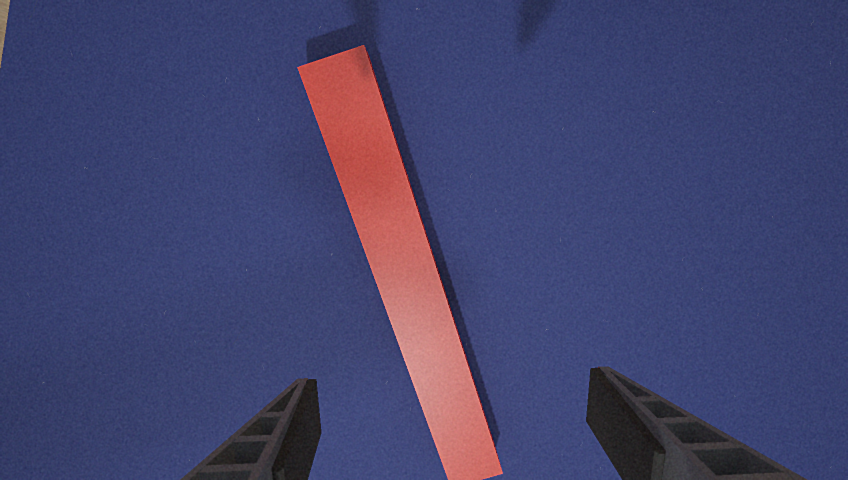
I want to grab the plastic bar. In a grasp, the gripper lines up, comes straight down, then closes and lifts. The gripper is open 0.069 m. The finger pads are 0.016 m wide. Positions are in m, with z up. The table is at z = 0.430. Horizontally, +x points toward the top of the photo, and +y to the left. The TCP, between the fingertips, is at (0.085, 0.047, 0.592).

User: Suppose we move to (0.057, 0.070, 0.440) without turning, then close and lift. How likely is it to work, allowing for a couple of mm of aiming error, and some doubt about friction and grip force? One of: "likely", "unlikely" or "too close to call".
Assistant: too close to call

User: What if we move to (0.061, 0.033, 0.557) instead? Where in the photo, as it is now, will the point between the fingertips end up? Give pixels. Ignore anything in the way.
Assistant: (481, 398)

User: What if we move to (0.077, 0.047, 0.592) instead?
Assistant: (454, 426)

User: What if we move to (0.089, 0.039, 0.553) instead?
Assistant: (464, 318)

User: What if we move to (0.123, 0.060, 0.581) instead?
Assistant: (400, 247)
